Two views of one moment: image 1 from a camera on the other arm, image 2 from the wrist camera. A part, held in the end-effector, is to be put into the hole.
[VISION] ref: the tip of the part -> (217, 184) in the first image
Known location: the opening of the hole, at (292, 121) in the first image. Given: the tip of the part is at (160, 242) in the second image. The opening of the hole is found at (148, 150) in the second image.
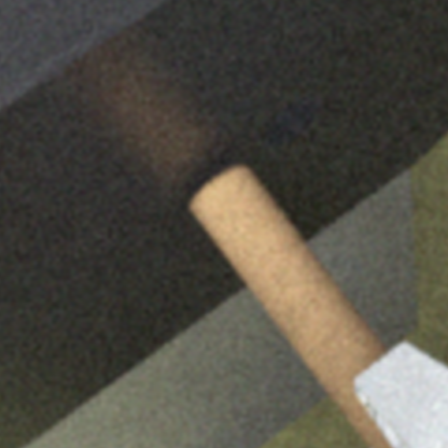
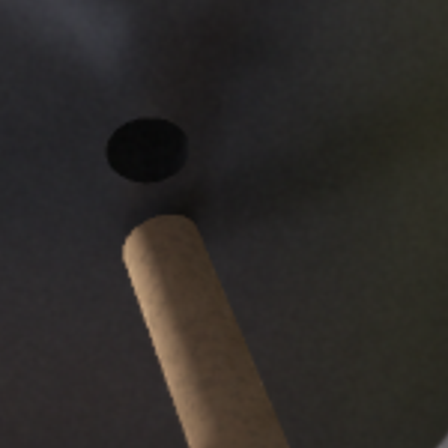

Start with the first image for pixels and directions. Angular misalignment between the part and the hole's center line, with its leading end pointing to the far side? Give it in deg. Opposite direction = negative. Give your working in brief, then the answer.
If it were straight, the part would be seen about 65° from end-on
It's seen about 77° from end-on
Its rear end leans 77 - 65 = 12° to the far side, so its leading end points to the near side
So: -12
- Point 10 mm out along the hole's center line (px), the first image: (343, 179)
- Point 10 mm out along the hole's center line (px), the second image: (152, 219)
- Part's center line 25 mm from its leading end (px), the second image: (233, 431)
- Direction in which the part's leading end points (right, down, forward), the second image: [-0.30, -0.47, 0.83]
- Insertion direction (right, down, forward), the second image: [-0.09, -0.49, 0.87]
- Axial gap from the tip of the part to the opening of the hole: 0.9 mm
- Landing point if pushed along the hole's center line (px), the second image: (159, 236)
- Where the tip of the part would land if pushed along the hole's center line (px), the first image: (213, 179)

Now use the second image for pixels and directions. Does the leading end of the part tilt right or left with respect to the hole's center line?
Left

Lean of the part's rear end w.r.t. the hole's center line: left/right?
Right
